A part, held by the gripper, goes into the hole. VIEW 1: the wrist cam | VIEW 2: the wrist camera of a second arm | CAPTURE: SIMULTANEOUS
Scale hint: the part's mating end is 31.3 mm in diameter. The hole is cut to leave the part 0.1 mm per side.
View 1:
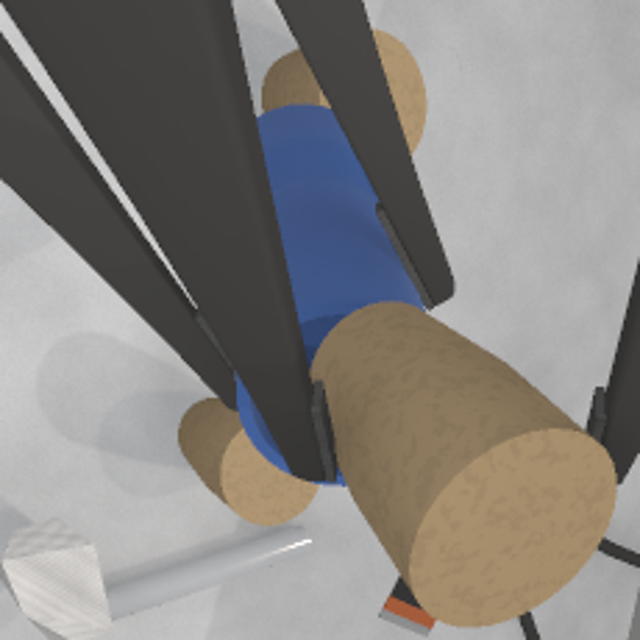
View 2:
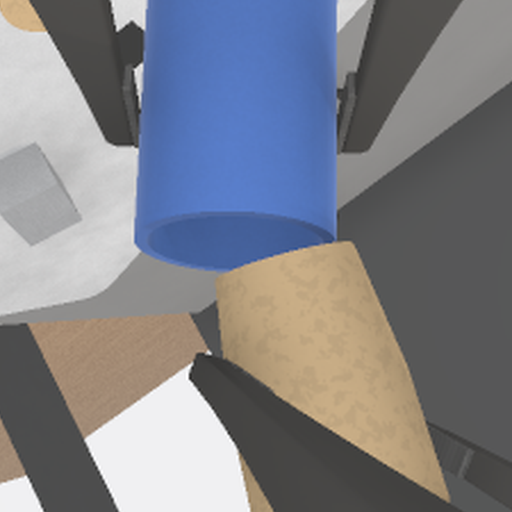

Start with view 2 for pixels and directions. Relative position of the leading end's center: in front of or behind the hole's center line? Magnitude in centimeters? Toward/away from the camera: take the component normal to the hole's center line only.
0.33 cm in front
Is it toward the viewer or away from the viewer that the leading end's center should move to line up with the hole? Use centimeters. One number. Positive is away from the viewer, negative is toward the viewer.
0.33
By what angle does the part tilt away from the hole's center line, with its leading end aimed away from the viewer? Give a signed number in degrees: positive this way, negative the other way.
-8.7
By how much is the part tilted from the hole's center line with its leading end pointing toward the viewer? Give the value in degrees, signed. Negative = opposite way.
8.7
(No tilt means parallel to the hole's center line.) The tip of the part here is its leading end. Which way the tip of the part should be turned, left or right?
It should be turned to the right.
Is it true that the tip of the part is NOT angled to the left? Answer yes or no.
no
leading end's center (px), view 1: [379, 374]
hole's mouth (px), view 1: [343, 401]
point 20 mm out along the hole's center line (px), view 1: [356, 471]
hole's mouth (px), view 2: [235, 245]
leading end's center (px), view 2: [283, 262]
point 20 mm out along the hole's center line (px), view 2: [232, 356]
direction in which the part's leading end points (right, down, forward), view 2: [-0.25, -0.97, 0.06]
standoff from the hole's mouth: 0.40 cm
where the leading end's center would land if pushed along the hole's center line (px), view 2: [284, 240]
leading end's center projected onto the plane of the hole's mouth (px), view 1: [376, 361]
